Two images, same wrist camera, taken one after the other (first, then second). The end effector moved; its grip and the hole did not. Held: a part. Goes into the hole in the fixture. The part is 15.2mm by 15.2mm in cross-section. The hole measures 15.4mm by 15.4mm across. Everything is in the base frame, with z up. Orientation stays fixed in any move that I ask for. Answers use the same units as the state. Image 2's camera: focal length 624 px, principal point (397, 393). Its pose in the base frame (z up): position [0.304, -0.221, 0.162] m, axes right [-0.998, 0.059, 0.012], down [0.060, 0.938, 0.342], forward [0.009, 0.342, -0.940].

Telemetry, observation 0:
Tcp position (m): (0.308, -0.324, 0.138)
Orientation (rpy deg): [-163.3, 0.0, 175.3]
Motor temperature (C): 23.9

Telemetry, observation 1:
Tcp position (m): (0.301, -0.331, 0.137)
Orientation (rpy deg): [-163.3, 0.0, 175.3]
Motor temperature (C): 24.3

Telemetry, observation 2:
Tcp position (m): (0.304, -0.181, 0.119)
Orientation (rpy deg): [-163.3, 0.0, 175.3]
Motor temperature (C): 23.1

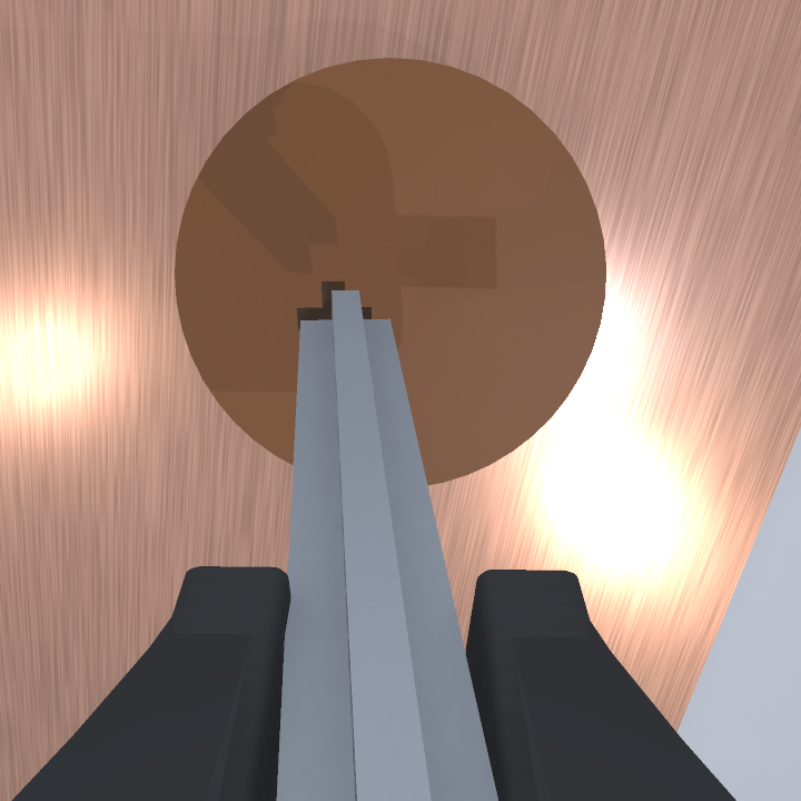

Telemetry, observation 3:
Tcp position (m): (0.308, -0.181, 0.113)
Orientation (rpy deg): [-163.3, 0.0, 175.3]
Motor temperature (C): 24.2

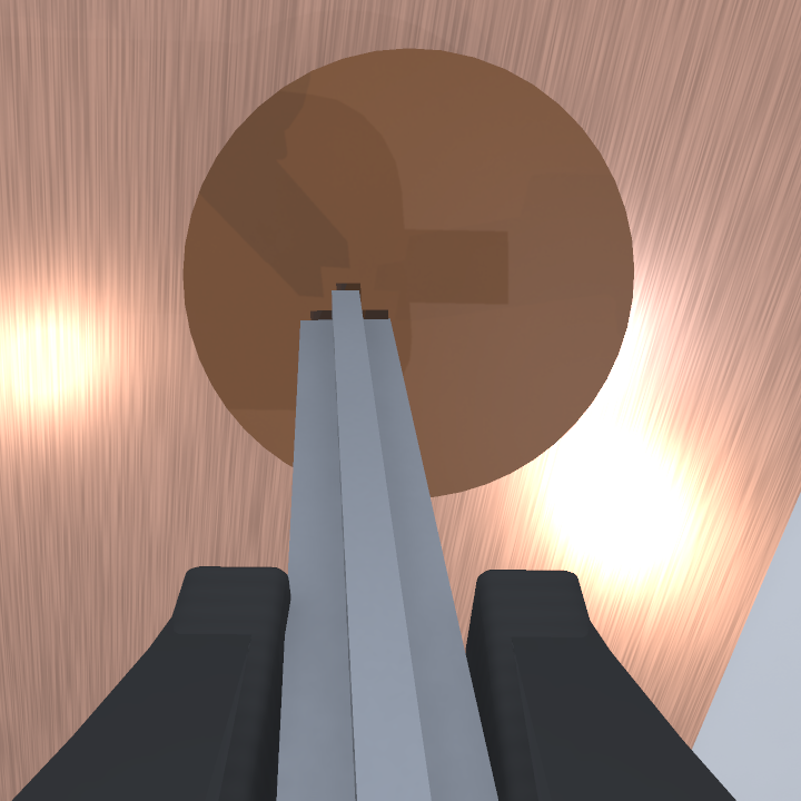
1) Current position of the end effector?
(0.308, -0.181, 0.113)
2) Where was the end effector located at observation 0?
(0.308, -0.324, 0.138)
